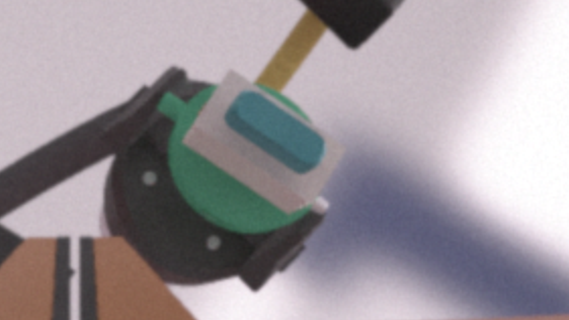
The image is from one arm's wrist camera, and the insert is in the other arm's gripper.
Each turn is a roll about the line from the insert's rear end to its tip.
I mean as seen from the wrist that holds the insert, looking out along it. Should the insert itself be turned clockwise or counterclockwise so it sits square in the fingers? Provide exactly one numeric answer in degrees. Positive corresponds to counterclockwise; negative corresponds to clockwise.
+12
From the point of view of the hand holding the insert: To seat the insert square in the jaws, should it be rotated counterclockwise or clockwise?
Counterclockwise
